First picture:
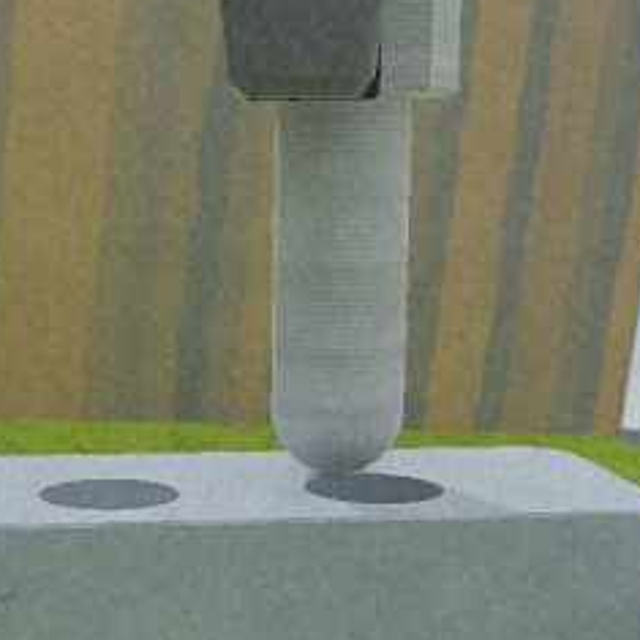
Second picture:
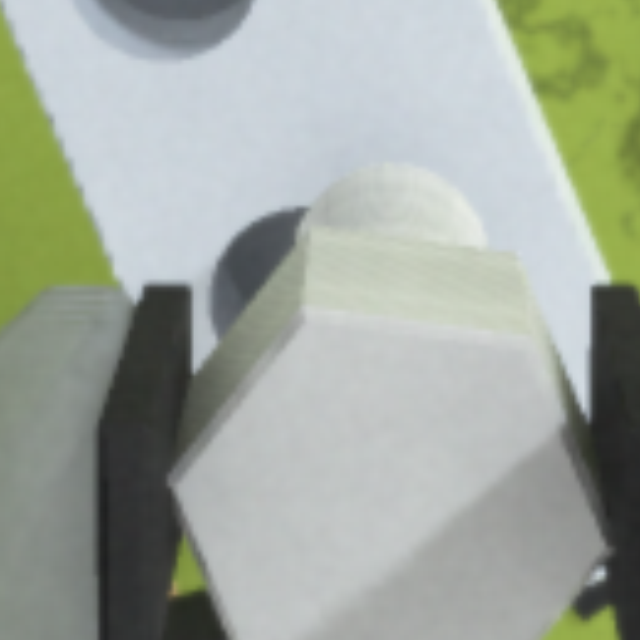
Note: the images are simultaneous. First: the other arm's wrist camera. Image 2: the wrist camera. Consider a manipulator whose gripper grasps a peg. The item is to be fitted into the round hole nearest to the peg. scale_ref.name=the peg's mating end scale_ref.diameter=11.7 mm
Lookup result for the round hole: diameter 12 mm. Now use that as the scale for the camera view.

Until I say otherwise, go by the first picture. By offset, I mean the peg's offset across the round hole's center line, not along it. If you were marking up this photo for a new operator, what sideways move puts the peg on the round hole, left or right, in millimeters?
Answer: Right, 3.3 mm
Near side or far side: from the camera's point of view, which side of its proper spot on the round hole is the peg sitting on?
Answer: Far side
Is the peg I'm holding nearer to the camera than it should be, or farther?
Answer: It's farther than it should be.
